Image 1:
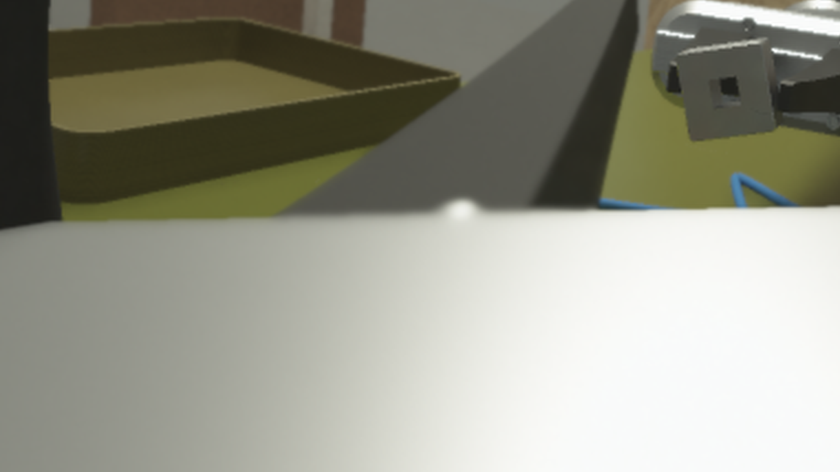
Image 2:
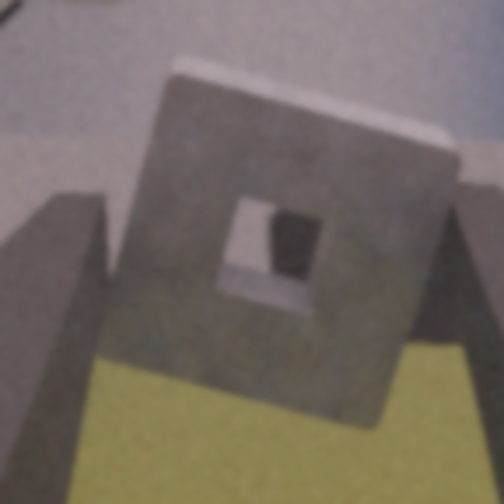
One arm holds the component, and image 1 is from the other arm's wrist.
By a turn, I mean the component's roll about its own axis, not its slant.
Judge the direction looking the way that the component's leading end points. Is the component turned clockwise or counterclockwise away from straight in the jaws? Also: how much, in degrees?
clockwise, 17°
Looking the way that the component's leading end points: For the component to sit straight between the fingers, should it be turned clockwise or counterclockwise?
counterclockwise
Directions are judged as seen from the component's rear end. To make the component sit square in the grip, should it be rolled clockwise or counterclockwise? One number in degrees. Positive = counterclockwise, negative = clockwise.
17
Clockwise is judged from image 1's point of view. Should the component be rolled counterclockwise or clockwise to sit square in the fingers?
clockwise
